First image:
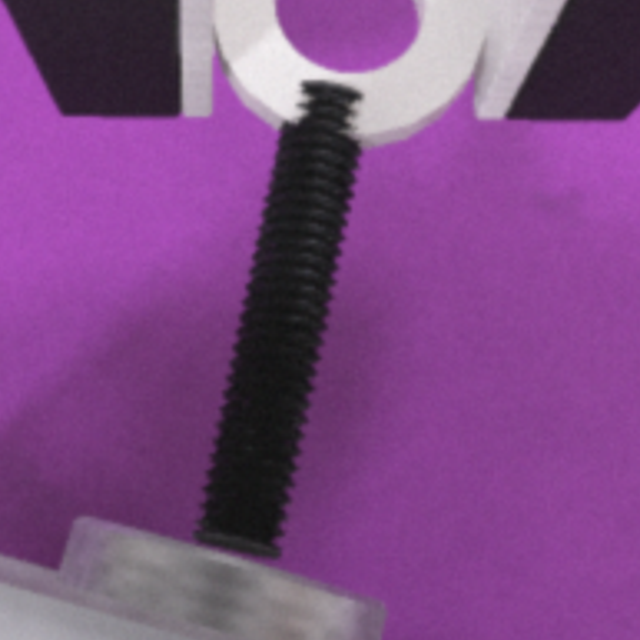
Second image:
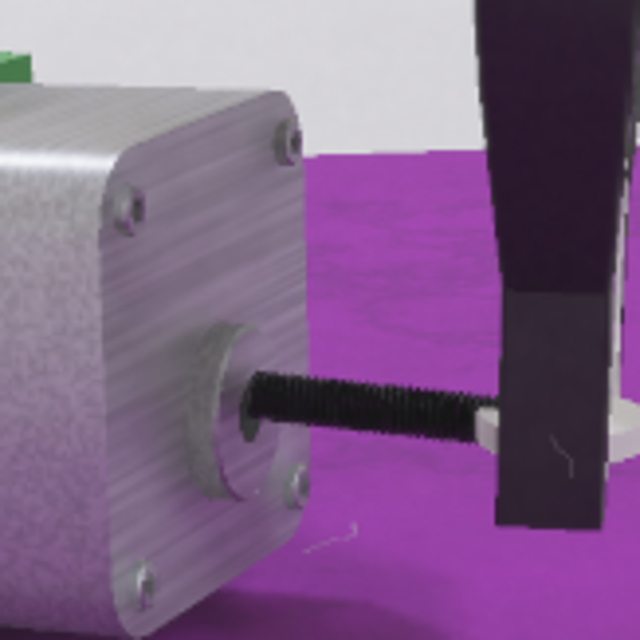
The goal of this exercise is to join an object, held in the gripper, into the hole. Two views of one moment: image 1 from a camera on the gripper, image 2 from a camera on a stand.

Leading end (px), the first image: (235, 548)
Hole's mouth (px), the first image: (230, 558)
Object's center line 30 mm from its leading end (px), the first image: (345, 23)
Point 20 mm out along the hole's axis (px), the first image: (321, 199)
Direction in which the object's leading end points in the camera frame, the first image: [-0.22, 0.91, -0.35]
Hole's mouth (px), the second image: (250, 413)
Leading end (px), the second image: (254, 394)
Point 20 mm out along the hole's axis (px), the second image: (446, 425)
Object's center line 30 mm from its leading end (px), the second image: (555, 427)
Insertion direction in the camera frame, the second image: [-0.90, -0.07, 0.42]
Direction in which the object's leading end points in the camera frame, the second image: [-0.92, -0.12, 0.37]
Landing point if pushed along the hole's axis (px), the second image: (249, 394)
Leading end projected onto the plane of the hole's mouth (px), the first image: (233, 558)
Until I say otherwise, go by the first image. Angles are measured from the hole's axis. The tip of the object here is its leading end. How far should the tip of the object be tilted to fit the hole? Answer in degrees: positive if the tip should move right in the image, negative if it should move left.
-2.5°
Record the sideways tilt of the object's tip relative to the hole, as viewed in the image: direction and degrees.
Right, 2.5°
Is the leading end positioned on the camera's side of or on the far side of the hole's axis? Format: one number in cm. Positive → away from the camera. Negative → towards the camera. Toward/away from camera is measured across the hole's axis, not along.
-0.19
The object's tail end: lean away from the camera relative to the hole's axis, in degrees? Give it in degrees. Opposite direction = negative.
3.3
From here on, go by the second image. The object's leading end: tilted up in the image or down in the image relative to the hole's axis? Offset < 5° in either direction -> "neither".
neither
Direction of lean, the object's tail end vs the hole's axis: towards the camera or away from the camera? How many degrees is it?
Away, 3.3°
